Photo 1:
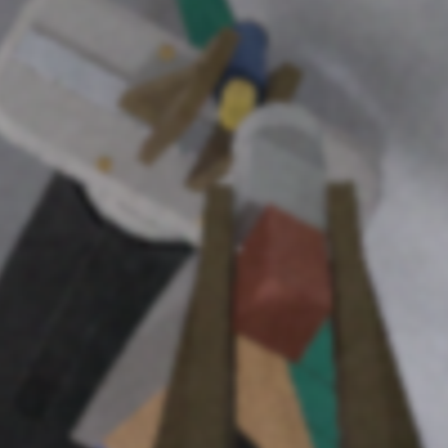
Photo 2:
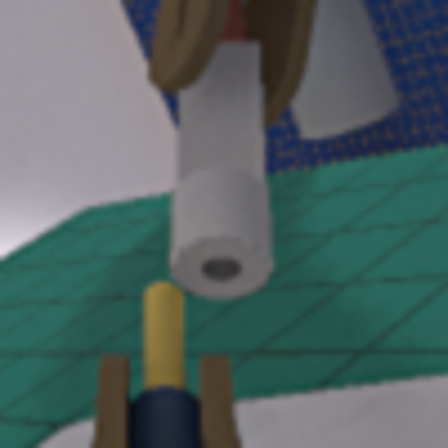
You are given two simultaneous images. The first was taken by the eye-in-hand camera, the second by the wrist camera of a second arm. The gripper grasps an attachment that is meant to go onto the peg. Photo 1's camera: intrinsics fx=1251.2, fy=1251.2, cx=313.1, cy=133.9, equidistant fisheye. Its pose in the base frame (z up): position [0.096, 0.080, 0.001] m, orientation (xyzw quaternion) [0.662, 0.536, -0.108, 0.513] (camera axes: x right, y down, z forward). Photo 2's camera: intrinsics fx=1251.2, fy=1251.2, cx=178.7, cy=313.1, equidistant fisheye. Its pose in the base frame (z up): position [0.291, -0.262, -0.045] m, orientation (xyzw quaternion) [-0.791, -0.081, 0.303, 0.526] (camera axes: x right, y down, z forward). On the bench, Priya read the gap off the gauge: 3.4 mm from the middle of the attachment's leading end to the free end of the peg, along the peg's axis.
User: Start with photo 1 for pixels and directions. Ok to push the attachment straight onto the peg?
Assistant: Not yet. Swing the attachment's rear end 4° up in the image, pivoting on its leading end. Move the attachment 7.7 mm left and 5.2 mm up in the image. Then push it straight on.
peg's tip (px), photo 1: (236, 114)
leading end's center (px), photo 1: (278, 146)
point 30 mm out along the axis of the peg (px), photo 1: (231, 150)
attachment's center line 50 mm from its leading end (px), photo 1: (280, 243)
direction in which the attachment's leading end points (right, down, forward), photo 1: [-0.03, -0.26, 0.96]
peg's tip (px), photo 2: (163, 289)
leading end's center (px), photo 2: (221, 269)
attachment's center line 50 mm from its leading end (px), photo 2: (218, 54)
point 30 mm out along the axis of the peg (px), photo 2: (161, 155)
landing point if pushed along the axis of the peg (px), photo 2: (222, 286)
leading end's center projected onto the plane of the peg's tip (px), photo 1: (278, 142)
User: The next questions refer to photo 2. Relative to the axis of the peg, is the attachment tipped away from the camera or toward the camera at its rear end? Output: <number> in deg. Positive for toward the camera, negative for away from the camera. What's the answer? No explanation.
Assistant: 3
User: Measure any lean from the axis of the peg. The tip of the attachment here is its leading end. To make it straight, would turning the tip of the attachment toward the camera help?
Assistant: Yes
